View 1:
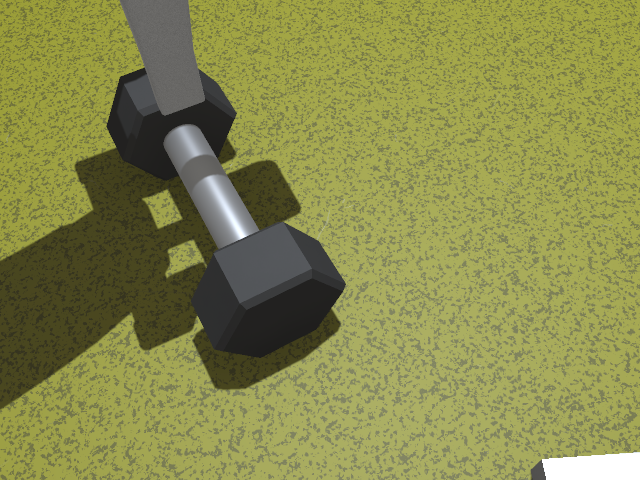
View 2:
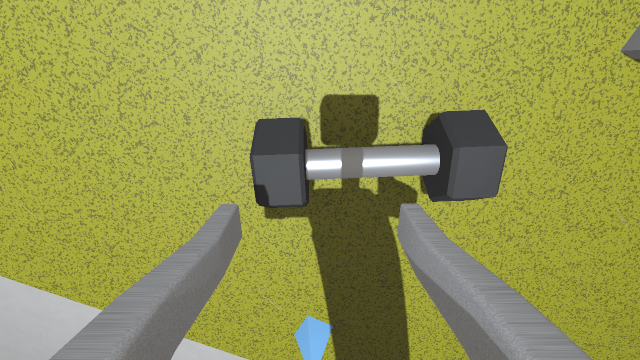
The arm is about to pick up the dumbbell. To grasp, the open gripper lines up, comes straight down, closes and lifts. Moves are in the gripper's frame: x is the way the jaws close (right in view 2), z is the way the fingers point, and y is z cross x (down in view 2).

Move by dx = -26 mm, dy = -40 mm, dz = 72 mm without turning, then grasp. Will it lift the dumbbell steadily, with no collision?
No

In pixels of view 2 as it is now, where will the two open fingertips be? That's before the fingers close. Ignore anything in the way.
(224, 119) and (340, 118)
